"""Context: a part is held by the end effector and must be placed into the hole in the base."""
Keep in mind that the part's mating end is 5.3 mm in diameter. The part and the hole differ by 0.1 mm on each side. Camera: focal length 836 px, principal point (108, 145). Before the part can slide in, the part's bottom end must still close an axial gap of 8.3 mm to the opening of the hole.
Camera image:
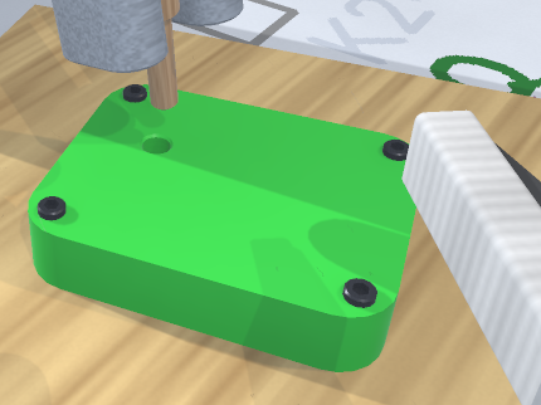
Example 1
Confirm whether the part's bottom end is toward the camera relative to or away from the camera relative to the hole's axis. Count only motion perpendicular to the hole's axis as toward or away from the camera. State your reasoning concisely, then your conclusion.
Tip at (164, 103), hole at (156, 143)
Gap along the axis ≈ 8.3 mm
Pushed straight in, it lands at (163, 138)
Its miss has a component of 5.5 px away from the camera
Scale that way ≈ 3.07 px/mm
Offset = 5.5 / 3.07 = 1.8 mm
Final answer: Away

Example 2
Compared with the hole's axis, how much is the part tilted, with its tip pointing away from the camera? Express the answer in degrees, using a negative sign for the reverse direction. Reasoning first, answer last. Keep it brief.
If it were straight, the part would be seen about 56° from end-on
It's seen about 50° from end-on
Its rear end leans 56 - 50 = 6° toward the camera, so its tip points away from the camera
Final answer: 6

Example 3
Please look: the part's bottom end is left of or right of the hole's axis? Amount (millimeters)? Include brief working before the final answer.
Tip at (164, 103), hole at (156, 143)
Gap along the axis ≈ 8.3 mm
Pushed straight in, it lands at (163, 138)
Its miss has a component of 7.4 px right
Scale that way ≈ 5.15 px/mm
Offset = 7.4 / 5.15 = 1.4 mm
Final answer: Right, 1.4 mm

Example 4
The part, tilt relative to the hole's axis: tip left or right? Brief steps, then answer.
Tip at (164, 103)
10 mm back along its center line: (160, 60)
If it were straight, that would be at (165, 57)
The difference has a component of 5.0 px left
At about 5.51 px/mm, that's 5.0 / 5.51 = 0.9 mm
Its rear end leans asin(0.9 / 10) = 5° that way, so its tip points right
Final answer: Right
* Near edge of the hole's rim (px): (156, 152)
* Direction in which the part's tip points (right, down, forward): [0.12, 0.73, 0.67]
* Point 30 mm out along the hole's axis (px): (158, 4)
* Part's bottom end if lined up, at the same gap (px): (156, 108)
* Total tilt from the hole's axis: 8°
